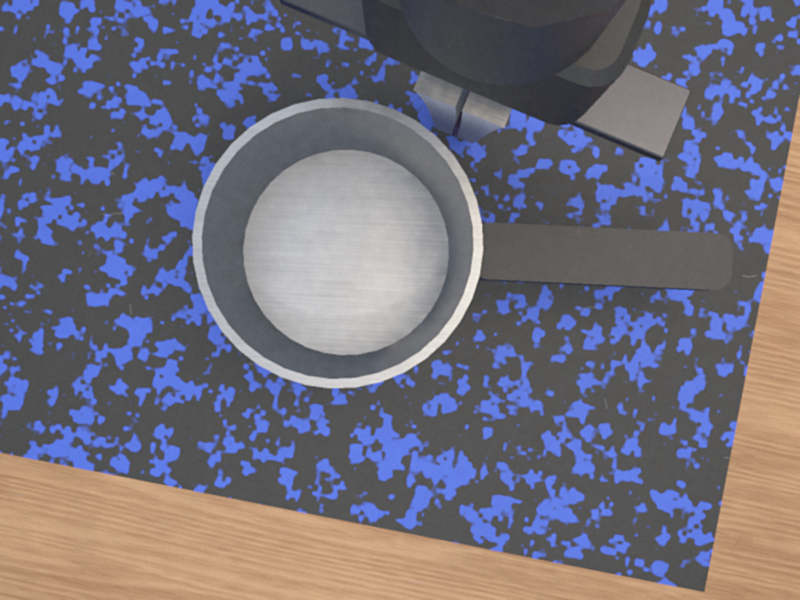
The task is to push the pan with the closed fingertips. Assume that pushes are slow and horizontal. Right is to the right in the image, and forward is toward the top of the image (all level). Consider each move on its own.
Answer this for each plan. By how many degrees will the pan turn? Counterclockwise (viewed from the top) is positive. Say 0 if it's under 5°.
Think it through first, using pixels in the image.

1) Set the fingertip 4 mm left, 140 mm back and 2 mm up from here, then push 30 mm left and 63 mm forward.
Center of mass: [360, 249]
Path: [453, 437] to [384, 294]
Looking along the push, its line passes 1 mm right of the center of mass.
That leaves almost no lever to turn it.
Answer: 0

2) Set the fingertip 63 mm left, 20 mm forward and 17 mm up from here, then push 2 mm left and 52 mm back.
Center of mass: [360, 249]
Path: [314, 63] to [308, 186]
Looking along the push, its line passes 23 mm right of the center of mass.
Pushing on the right turns it counterclockwise.
Answer: 14

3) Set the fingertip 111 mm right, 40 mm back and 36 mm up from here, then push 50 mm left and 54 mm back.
Center of mass: [360, 249]
Path: [745, 198] to [620, 334]
Looking along the push, its line passes 100 mm left of the center of mass.
Pushing on the left turns it clockwise.
Answer: -24

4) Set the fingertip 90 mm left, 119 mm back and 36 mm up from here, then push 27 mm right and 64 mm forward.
Center of mass: [360, 249]
Path: [240, 398] to [309, 236]
Looking along the push, its line passes 20 mm left of the center of mass.
Pushing on the left turns it clockwise.
Answer: -14
